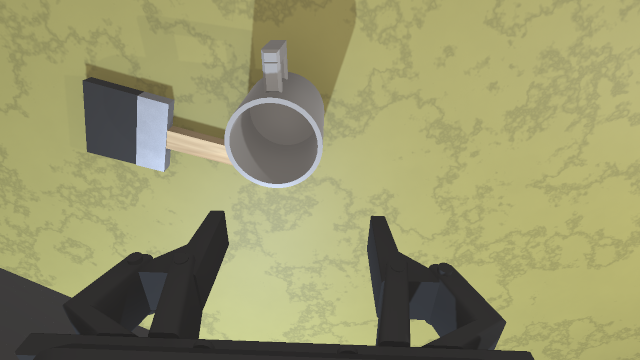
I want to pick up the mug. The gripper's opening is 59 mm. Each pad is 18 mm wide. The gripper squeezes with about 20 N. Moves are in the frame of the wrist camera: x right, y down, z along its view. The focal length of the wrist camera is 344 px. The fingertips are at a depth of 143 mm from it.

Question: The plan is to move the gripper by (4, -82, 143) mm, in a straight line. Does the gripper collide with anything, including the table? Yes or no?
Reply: Yes

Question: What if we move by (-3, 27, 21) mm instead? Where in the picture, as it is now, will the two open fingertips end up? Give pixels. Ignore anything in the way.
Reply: (233, 278) and (356, 282)

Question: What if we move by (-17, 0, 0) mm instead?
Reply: (187, 228) and (328, 233)

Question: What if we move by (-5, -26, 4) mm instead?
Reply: (216, 167) and (354, 171)
